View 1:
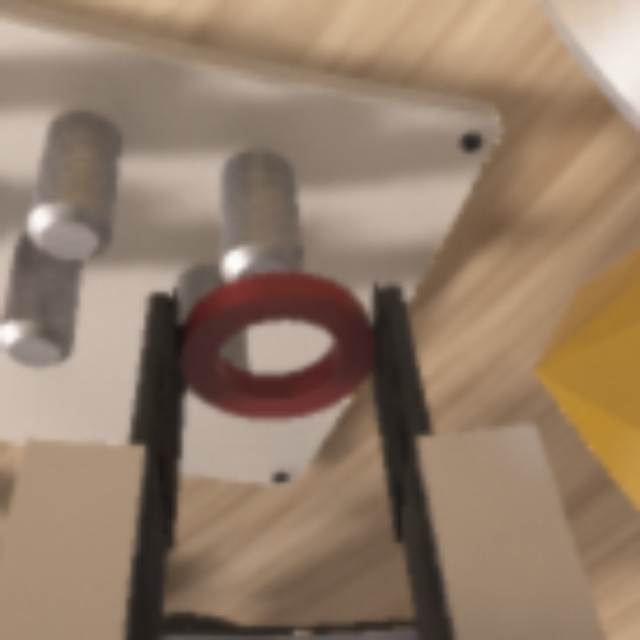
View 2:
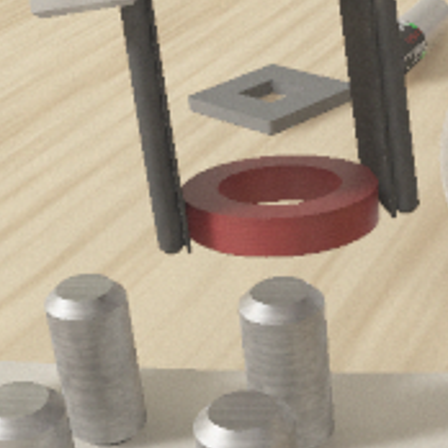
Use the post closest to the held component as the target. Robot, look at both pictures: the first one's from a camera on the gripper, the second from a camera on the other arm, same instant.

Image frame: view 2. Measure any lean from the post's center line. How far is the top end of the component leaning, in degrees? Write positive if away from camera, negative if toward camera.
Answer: +6°
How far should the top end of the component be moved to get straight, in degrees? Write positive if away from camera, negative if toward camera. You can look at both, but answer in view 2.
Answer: -6°
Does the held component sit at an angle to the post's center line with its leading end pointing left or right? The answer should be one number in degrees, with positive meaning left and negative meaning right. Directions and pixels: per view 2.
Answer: 1
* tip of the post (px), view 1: (264,278)
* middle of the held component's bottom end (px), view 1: (275,336)
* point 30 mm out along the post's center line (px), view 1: (274,428)
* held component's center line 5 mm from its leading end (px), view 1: (278,358)
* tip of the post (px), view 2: (280,290)
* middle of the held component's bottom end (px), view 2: (282,221)
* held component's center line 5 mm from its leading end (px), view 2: (280,188)
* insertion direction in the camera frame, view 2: [0.06, 0.94, 0.34]
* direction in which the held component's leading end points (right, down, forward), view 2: [0.04, 0.97, 0.24]
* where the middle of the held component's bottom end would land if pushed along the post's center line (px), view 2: (288,292)
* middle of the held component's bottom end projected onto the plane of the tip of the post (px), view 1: (271,282)
